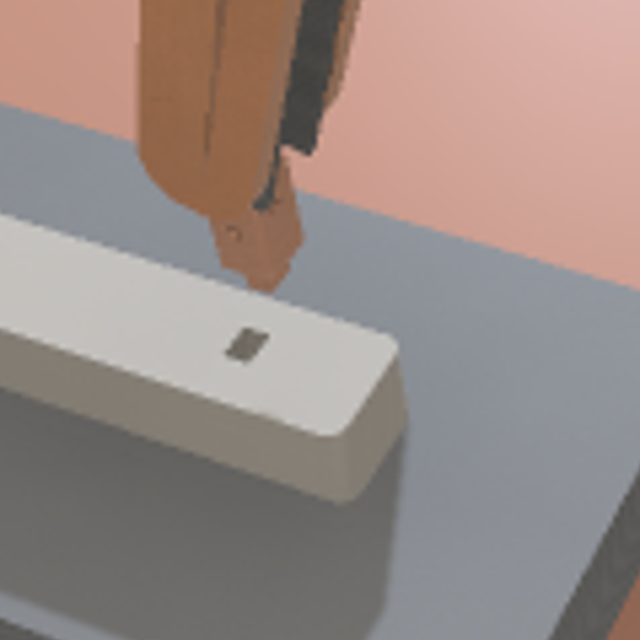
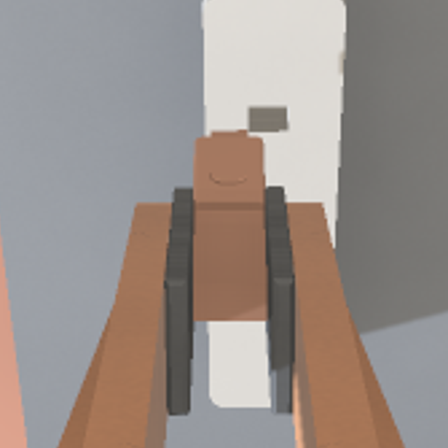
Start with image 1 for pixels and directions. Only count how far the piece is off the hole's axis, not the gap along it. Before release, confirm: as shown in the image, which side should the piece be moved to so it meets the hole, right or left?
Left
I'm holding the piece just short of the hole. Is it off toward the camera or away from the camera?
It's off away from the camera.
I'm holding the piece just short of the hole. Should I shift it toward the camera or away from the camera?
I should shift it toward the camera.
